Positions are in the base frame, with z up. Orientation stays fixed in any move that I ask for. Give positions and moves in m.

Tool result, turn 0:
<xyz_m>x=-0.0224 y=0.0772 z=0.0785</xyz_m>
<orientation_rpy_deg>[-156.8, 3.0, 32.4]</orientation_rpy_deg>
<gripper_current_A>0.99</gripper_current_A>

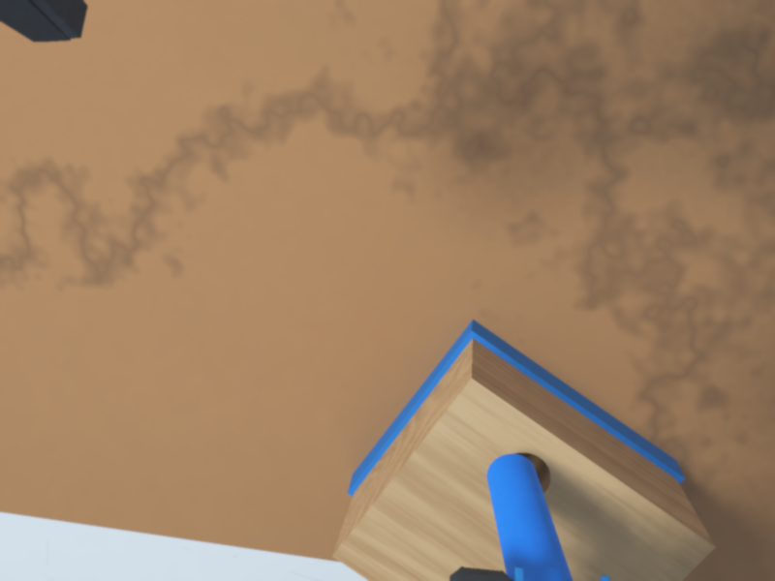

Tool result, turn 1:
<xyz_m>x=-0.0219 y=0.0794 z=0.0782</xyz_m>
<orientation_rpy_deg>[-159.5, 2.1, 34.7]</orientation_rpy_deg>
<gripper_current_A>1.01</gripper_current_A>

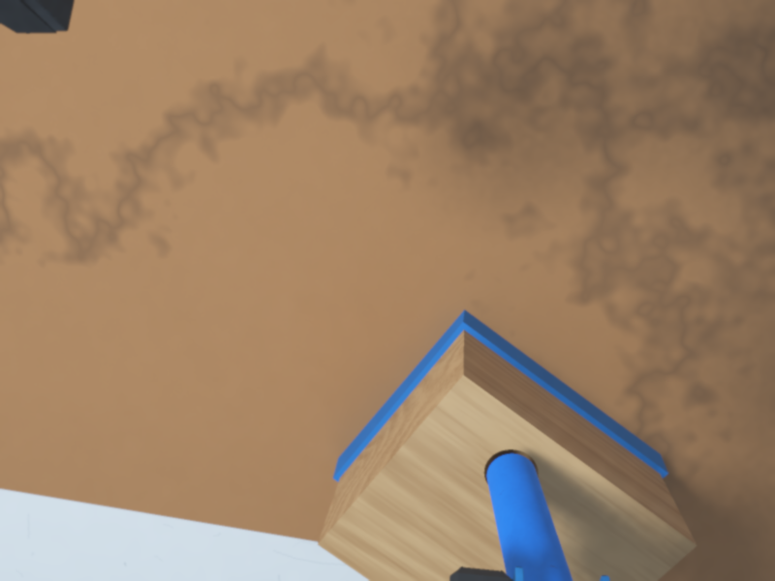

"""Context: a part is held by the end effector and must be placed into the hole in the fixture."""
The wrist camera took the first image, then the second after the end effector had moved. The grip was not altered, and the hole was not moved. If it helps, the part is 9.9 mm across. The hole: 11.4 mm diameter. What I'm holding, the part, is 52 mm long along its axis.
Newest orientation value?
[-159.5, 2.1, 34.7]
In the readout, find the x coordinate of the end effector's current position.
-0.0219
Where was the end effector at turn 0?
x=-0.0224 y=0.0772 z=0.0785
